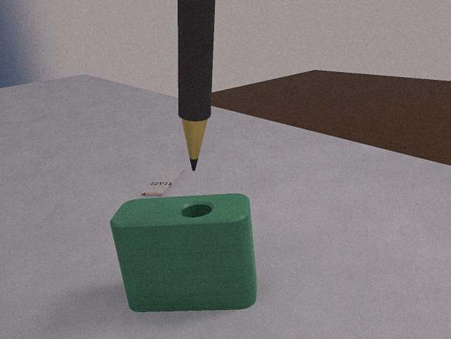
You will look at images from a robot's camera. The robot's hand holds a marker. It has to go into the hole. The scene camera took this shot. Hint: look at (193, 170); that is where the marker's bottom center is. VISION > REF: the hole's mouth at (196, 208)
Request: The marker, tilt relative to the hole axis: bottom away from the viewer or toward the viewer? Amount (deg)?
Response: 11.6° away
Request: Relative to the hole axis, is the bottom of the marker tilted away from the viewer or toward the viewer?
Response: away
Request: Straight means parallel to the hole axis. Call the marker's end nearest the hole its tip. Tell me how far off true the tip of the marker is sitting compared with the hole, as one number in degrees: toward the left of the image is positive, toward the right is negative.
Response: 7.5°
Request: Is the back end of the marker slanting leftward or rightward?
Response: It slants rightward.
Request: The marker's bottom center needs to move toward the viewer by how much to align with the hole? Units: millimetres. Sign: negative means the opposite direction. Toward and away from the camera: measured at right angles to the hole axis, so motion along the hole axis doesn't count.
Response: -3.2
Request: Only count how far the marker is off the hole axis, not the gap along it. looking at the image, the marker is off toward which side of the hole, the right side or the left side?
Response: the right side
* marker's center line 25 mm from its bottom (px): (194, 131)
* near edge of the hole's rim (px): (197, 215)
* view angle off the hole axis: 64.0°
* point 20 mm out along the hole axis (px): (191, 178)
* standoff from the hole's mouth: 26.4 mm
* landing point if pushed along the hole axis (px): (199, 210)
